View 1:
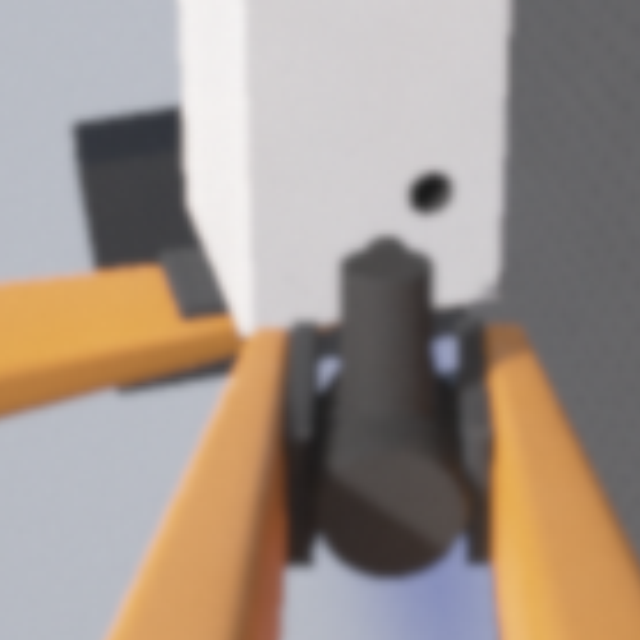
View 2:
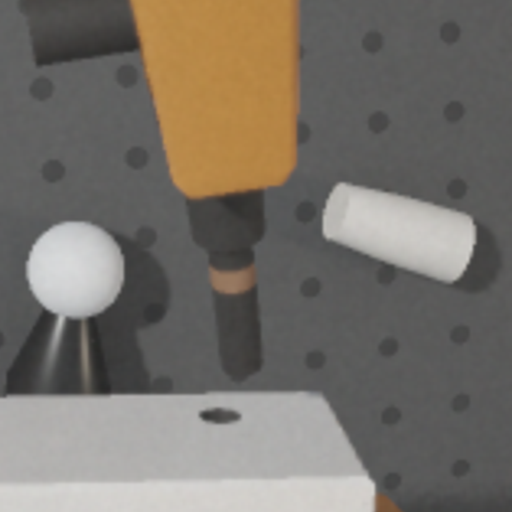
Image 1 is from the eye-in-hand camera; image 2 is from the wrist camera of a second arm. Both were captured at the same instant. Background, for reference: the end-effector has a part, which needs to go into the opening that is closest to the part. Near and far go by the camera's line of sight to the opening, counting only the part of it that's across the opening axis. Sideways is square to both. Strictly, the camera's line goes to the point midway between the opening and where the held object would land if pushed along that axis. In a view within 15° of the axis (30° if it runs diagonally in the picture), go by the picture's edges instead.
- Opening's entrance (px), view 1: [430, 193]
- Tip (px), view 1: [386, 256]
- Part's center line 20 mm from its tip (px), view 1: [387, 359]
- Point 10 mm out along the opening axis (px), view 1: [466, 250]
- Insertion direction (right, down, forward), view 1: [-0.26, -0.43, 0.86]
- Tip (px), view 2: [242, 364]
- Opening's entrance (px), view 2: [219, 415]
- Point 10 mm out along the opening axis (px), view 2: [222, 320]
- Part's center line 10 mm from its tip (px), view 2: [233, 274]
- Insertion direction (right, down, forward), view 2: [0.02, 0.95, 0.32]
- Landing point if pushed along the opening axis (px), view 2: [239, 438]
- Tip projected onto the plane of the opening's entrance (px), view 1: [361, 213]

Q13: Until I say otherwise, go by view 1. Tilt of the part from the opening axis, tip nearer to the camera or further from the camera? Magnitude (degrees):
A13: Further, 15°

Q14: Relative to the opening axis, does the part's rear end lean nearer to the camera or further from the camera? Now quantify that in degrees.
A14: Nearer, 15°

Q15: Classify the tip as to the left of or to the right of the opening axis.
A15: Left

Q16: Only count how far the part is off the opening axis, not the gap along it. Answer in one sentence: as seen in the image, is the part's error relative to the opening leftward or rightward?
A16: Its error is leftward.

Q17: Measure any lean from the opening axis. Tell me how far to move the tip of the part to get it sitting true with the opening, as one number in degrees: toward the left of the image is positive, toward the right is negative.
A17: 10°

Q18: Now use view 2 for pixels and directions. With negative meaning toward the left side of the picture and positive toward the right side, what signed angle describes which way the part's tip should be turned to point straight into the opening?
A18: -6°
